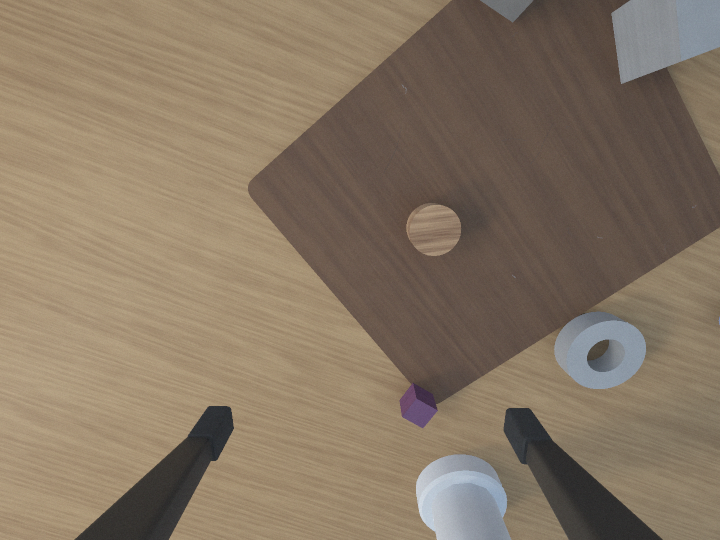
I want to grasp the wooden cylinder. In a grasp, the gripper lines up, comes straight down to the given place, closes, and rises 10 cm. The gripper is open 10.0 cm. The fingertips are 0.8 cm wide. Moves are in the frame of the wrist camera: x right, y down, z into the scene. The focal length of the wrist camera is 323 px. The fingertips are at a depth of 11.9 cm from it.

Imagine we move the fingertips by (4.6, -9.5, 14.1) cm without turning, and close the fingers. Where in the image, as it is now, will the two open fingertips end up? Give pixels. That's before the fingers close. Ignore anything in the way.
(358, 220) and (482, 220)

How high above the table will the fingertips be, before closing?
1.1 cm

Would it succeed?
Yes.
